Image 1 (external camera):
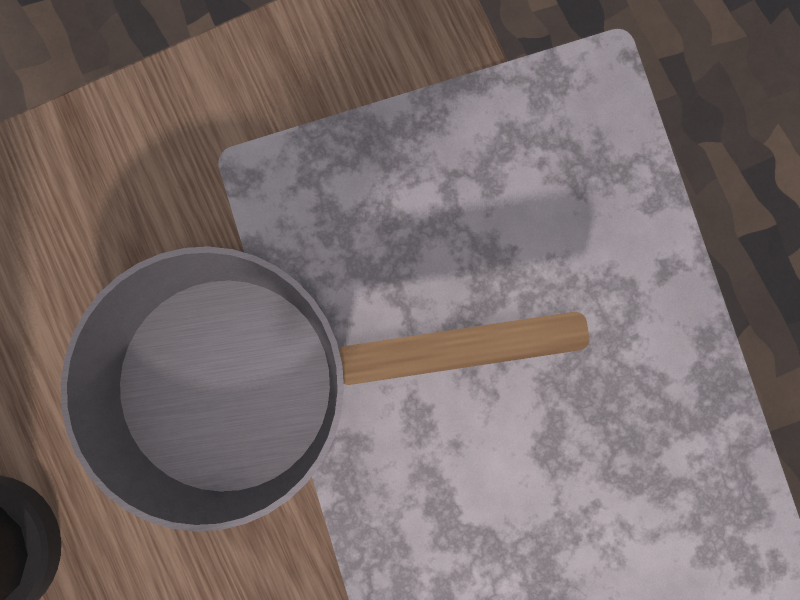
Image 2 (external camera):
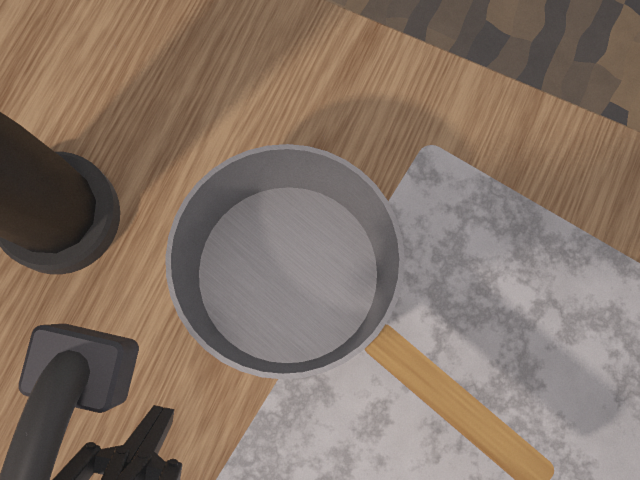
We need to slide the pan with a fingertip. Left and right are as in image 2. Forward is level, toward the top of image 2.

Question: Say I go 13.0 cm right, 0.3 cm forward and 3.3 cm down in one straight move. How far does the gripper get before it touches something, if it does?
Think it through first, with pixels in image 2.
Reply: Path of the gripper's tip: [162, 414] to [392, 408]
Height above the table: 12.3 cm to 9.0 cm
Nothing is in the way.
Answer: All the way
